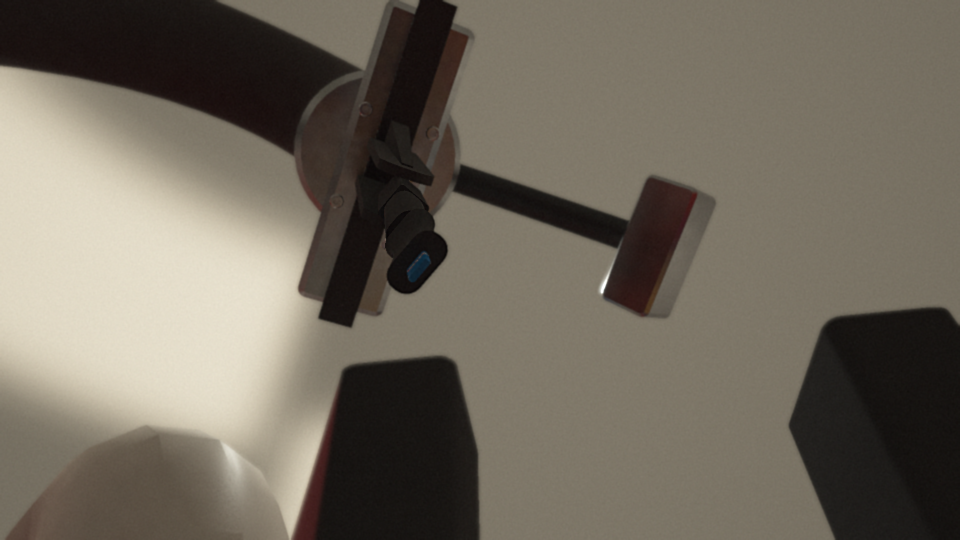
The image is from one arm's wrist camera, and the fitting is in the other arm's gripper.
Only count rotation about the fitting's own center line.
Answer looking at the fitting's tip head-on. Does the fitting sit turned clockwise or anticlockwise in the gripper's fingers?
Clockwise
